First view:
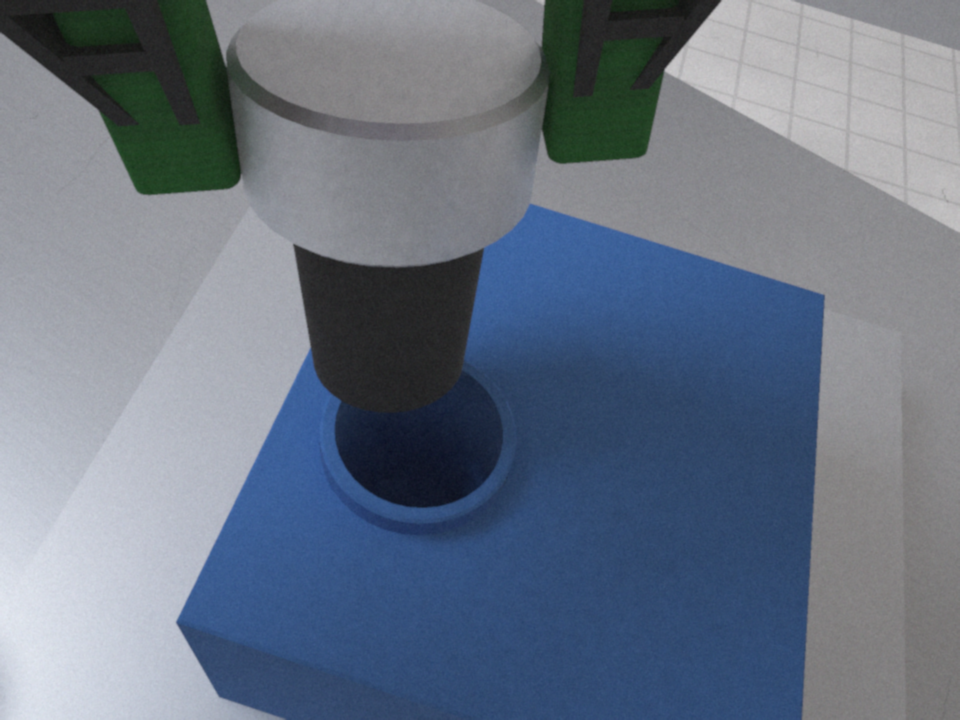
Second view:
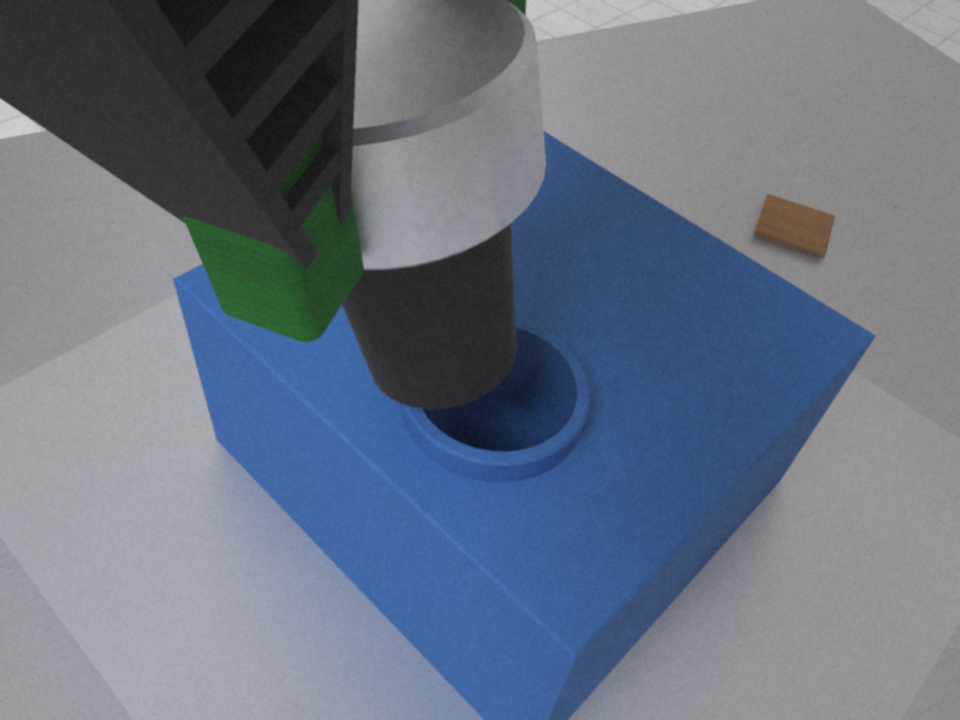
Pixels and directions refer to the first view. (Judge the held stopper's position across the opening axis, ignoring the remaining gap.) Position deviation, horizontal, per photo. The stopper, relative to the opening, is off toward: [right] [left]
Left
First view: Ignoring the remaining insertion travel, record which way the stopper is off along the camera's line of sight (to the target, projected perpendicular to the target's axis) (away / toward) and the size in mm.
Away, 6 mm
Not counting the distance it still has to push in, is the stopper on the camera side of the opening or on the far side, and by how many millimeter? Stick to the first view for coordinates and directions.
On the far side, 6 mm.
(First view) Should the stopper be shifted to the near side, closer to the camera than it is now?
Yes
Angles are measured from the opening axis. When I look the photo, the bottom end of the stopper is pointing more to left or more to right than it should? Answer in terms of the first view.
right
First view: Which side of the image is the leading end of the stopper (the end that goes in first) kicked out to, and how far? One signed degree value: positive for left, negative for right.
-4°
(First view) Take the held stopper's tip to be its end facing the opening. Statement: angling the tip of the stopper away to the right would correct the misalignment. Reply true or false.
false
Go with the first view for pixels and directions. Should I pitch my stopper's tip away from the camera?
Yes.
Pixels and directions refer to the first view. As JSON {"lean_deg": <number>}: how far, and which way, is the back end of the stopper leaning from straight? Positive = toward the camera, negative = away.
{"lean_deg": -11}
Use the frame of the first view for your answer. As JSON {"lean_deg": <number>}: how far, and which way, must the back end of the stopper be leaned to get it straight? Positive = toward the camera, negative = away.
{"lean_deg": 11}
